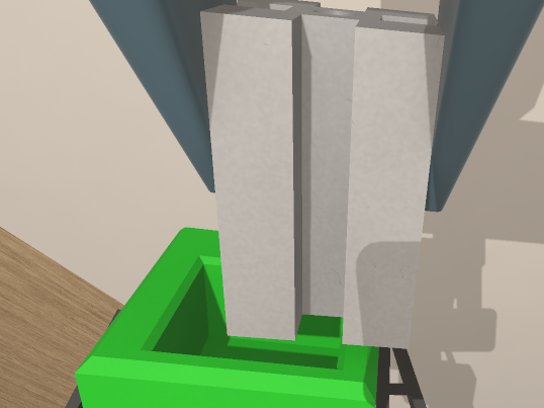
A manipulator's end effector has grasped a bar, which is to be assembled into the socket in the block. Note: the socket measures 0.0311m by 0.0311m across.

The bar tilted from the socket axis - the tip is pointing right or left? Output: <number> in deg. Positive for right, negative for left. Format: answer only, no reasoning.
+2
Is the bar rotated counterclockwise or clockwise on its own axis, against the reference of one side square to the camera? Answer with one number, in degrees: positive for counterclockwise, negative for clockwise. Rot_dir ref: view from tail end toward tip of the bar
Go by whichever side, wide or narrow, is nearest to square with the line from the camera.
-5
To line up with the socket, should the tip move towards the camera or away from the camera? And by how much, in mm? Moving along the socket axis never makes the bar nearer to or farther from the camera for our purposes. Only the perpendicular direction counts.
Away, 2.3 mm
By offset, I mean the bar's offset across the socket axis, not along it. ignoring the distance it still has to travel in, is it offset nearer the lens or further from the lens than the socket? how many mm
nearer the lens, 2.3 mm
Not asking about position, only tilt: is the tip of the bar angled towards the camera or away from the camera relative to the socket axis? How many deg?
Towards, 2°
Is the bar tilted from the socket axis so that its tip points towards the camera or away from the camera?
Towards
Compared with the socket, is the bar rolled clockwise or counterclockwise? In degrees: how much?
0°
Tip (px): (328,297)
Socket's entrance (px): (262,306)
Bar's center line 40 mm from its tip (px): (334,67)
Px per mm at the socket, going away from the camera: 2.9
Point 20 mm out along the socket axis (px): (261,208)
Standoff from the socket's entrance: 3.9 mm
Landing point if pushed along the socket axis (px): (327,314)
